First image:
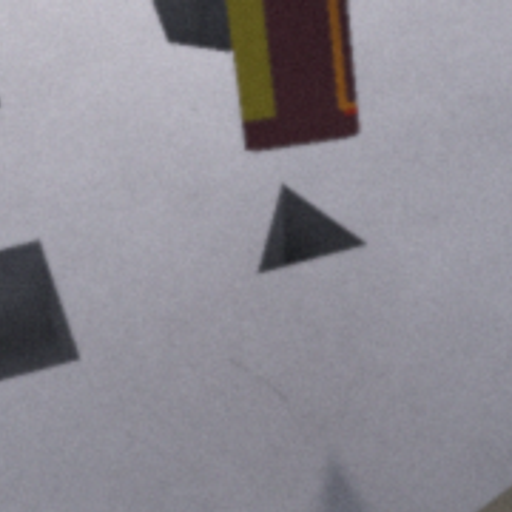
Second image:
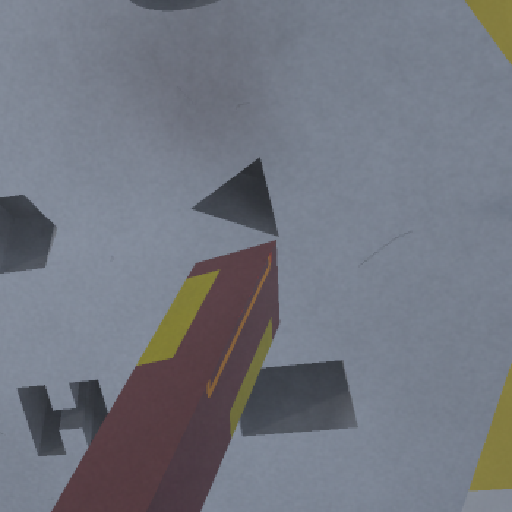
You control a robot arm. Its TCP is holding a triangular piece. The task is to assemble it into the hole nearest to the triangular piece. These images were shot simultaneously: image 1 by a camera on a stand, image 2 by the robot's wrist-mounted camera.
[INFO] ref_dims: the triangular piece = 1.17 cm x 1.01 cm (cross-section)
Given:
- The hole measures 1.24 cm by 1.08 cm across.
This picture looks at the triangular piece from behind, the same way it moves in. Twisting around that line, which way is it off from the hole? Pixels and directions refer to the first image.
Clockwise.
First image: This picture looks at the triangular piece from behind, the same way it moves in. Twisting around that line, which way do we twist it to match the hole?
Counterclockwise.
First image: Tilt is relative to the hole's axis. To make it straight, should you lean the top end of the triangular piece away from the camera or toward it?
toward
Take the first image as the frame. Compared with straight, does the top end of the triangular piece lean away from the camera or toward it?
away
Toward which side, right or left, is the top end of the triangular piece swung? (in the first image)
left
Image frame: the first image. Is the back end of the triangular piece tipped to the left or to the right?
left
